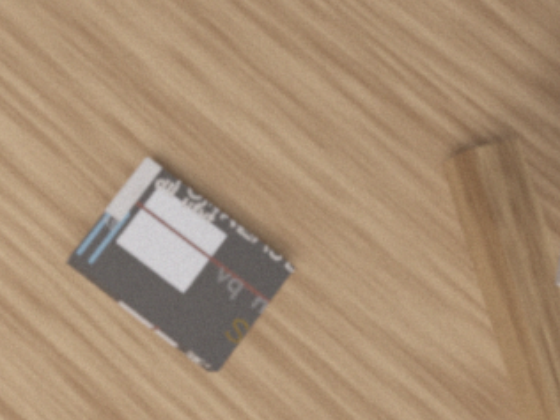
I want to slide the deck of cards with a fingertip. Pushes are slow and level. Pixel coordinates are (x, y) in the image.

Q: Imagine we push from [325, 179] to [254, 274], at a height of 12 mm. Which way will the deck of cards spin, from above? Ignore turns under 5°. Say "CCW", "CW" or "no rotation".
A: CW
